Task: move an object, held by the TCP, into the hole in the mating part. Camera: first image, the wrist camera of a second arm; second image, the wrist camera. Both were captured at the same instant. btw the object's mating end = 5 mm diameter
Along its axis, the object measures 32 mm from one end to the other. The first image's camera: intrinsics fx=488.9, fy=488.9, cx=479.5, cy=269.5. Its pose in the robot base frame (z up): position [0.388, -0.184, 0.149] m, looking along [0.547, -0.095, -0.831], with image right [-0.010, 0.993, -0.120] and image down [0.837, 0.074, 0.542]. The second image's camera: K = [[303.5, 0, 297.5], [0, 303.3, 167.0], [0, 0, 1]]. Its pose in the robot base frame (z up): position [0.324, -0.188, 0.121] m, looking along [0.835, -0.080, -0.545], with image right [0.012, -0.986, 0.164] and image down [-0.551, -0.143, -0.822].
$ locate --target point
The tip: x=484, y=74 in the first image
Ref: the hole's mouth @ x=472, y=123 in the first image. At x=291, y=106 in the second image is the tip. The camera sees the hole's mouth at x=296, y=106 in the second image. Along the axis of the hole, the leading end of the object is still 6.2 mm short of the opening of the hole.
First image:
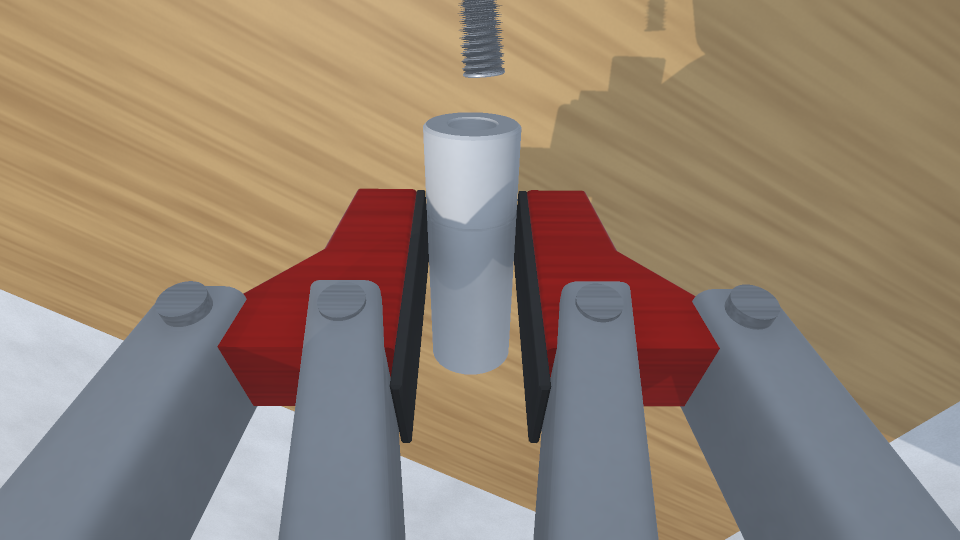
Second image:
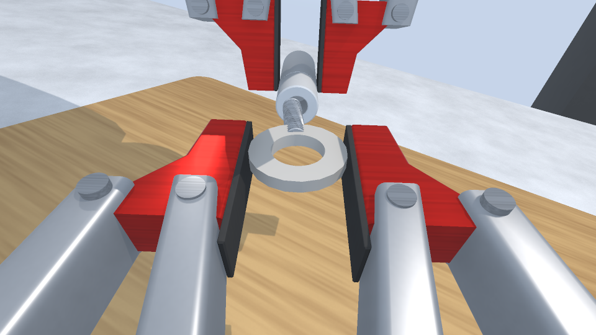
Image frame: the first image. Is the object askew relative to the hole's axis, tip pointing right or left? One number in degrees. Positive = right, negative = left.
5.3
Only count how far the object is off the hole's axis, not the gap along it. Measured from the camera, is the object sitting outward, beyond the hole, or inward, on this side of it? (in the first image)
Inward
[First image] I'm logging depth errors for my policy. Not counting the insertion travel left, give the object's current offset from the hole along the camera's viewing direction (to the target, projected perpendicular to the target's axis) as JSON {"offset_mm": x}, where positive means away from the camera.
{"offset_mm": -2.8}
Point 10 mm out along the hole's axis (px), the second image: x=296, y=122
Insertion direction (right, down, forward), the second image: [0.02, -0.58, 0.81]
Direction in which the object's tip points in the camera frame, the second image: [-0.07, -0.62, 0.78]
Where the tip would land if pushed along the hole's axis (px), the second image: x=292, y=97
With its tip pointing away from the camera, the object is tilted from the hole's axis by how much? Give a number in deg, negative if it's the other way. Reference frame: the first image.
-2.7
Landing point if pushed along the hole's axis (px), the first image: x=483, y=129
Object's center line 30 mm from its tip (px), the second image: x=300, y=179
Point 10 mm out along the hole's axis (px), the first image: x=472, y=35
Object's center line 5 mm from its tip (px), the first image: x=480, y=26
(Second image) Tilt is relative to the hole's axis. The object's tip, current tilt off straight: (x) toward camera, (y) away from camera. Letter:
x
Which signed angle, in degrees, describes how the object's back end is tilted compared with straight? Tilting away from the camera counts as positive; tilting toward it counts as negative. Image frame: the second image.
+2.6°
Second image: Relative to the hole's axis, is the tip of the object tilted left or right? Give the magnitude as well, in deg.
Left, 5.3°
